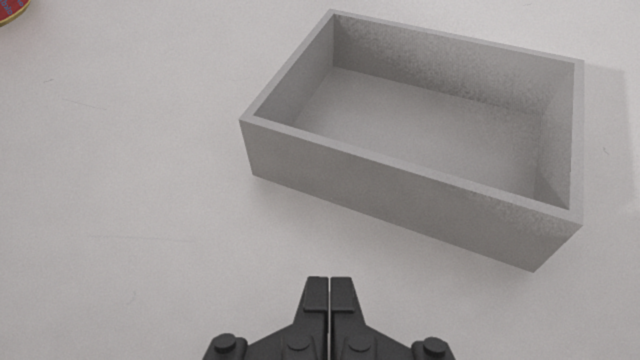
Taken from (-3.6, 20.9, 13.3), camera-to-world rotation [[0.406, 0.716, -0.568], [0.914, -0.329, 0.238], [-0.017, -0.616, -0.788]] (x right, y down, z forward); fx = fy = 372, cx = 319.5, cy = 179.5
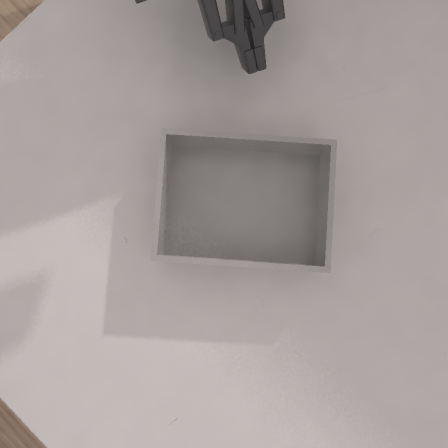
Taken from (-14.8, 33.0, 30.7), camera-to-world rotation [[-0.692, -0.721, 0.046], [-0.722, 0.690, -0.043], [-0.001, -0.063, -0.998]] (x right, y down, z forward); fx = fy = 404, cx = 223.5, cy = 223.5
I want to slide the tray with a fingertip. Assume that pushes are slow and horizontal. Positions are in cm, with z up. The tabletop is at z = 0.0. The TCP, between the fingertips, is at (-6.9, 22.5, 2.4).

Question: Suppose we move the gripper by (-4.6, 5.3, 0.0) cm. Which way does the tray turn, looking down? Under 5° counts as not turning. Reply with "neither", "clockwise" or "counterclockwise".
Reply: neither

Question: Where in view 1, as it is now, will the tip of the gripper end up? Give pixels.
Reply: (402, 149)

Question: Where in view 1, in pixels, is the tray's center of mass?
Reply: (412, 127)
